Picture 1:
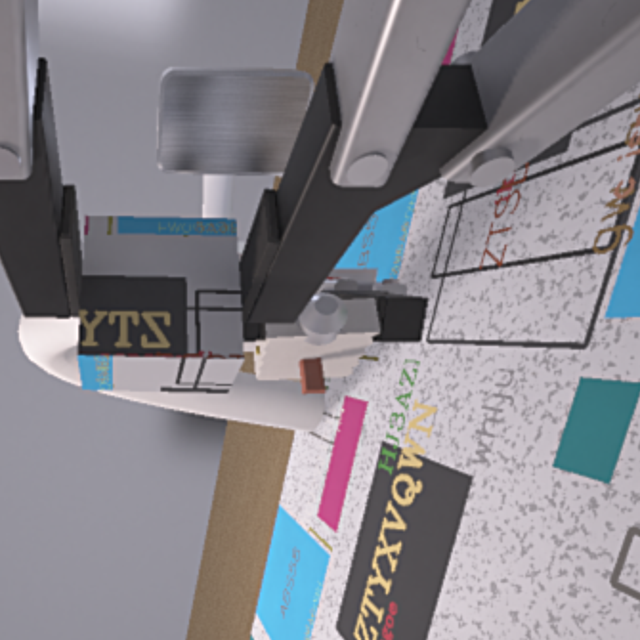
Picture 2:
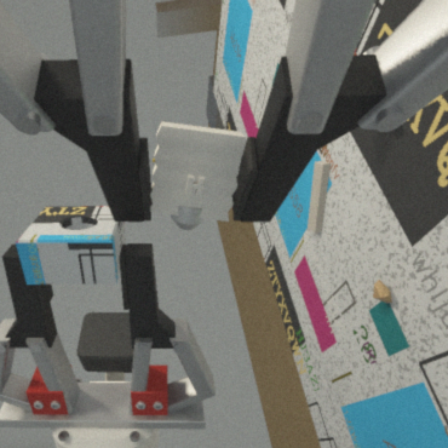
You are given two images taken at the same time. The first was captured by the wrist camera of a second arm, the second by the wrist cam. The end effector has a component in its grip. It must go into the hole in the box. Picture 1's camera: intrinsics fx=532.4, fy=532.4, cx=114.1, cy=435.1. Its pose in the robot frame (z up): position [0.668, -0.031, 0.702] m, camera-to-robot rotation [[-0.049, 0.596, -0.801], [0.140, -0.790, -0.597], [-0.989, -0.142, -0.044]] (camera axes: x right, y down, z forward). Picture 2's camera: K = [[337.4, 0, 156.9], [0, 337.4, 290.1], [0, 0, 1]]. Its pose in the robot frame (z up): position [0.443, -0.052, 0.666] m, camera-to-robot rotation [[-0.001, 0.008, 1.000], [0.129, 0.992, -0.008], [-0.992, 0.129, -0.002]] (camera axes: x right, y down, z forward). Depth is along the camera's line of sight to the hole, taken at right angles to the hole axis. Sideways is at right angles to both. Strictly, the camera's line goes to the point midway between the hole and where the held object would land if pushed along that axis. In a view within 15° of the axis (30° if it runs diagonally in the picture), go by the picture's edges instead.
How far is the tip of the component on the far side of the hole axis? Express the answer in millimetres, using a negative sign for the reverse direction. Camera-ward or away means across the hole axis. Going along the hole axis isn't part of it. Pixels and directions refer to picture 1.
19.4
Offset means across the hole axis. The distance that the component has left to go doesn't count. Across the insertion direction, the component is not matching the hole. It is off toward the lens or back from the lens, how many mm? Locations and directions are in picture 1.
Back from the lens, 19.4 mm.
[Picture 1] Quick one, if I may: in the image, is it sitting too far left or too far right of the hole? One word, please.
right
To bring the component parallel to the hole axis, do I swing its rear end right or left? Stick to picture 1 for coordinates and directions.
left
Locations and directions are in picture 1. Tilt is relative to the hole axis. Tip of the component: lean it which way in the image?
Right
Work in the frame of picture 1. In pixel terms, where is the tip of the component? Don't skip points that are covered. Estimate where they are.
(326, 305)
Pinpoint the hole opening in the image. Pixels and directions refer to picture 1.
(163, 323)
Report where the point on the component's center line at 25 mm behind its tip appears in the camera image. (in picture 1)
(303, 357)
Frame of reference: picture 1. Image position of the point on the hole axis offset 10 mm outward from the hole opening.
(159, 346)
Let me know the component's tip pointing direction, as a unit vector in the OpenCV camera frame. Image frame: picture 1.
[-0.13, -0.33, -0.94]
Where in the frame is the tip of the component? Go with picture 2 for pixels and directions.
(185, 227)
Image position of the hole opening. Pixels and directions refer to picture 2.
(79, 222)
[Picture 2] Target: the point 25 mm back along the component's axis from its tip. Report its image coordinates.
(199, 146)
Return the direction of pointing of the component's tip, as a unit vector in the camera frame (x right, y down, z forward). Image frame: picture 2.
[-0.11, 0.82, 0.55]
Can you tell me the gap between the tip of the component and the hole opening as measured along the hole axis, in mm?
0.4 mm
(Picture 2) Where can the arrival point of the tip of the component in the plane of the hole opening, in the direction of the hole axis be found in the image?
(185, 228)
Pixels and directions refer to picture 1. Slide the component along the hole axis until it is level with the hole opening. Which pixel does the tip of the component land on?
(326, 304)
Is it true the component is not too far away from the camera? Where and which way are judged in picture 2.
Yes
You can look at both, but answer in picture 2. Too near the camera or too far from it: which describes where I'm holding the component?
Too near the camera.
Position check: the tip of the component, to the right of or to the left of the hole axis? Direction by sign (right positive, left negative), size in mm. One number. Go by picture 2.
35.5
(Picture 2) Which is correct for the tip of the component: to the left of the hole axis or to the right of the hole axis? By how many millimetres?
right, 35.5 mm
